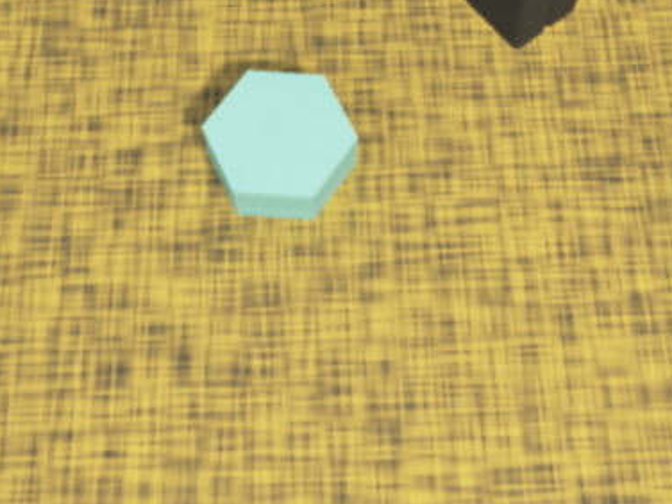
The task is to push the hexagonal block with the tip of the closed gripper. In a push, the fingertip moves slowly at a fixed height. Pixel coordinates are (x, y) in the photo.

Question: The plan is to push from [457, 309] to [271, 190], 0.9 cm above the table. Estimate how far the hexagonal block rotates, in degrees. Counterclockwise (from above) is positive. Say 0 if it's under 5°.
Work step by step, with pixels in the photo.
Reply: In the photo, it goes mostly left.
The center of mass is at [280, 145]. Projected to the push's height, it's at [280, 139].
The push's line passes below the center of mass.
Pushing left, below the center of mass, turns it clockwise.
Answer: -26
